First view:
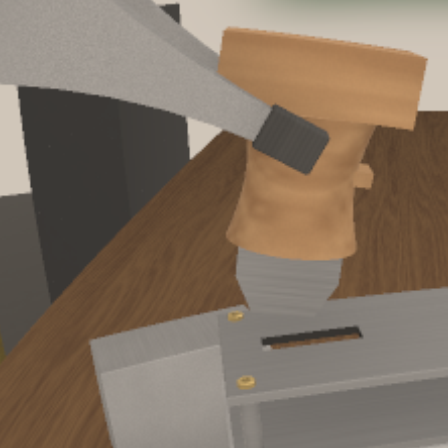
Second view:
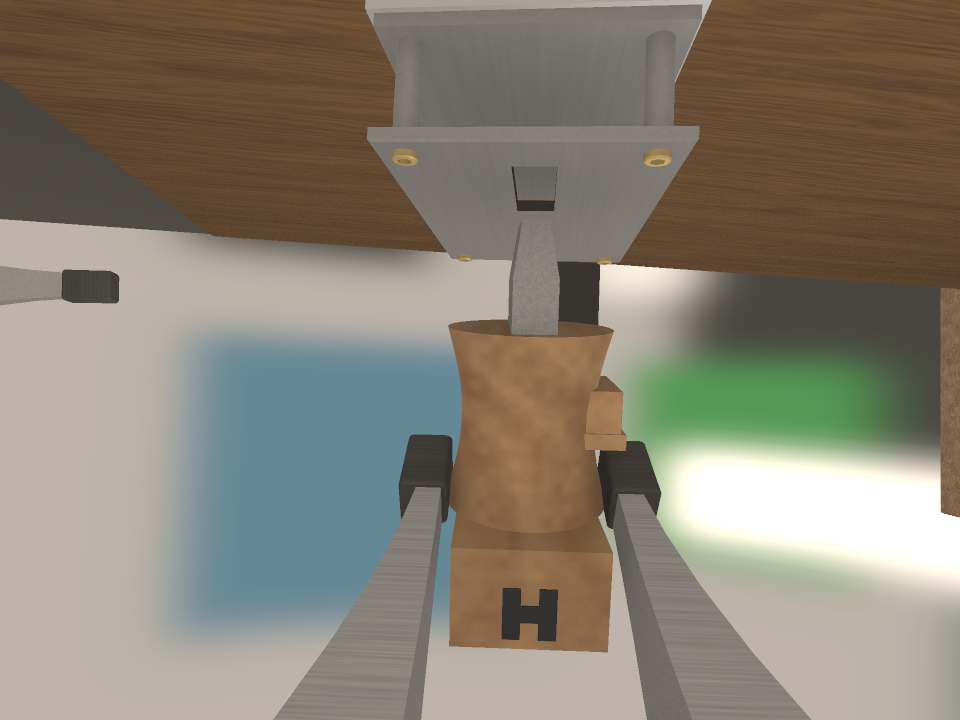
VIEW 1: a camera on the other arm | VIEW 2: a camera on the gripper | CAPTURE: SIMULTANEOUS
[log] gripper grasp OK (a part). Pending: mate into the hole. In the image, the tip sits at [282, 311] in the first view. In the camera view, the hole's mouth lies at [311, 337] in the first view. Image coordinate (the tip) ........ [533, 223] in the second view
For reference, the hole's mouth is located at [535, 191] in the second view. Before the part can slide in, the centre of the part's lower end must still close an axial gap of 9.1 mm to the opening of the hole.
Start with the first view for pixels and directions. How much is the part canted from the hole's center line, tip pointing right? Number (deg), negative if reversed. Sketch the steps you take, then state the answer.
Tip at [282, 311]
50 mm back along its center line: [307, 132]
If it were straight, that would be at [269, 132]
The difference has a component of 37.6 px right
At about 3.91 px/mm, that's 37.6 / 3.91 = 9.6 mm
Its back end leans asin(9.6 / 50) = 11° that way, so its tip points left
Final answer: -11

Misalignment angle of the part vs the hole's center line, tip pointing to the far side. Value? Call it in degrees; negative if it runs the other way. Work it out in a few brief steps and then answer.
If it were straight, the part would be seen about 68° from end-on
It's seen about 69° from end-on
Its back end leans 69 - 68 = 1° to the far side, so its tip points to the near side
Final answer: -1

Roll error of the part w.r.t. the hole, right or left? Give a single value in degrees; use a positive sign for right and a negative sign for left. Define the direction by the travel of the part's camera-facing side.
-5

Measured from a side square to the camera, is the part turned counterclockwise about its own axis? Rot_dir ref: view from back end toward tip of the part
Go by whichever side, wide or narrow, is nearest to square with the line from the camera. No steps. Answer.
yes

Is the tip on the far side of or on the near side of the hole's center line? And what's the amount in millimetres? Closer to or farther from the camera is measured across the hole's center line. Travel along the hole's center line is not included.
0.6 mm to the near side

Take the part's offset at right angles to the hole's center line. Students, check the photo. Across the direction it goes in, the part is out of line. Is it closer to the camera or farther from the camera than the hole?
Closer

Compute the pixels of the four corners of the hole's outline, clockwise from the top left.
[260, 338], [357, 325], [363, 337], [263, 350]

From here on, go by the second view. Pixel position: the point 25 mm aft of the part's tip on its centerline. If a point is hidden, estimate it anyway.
[529, 348]

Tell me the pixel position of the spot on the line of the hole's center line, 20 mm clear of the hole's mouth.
[531, 284]

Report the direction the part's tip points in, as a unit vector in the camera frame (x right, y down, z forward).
[0.02, -0.99, -0.14]

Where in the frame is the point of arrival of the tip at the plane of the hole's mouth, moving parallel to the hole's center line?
[535, 178]

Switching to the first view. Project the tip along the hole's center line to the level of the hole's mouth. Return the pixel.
[284, 341]
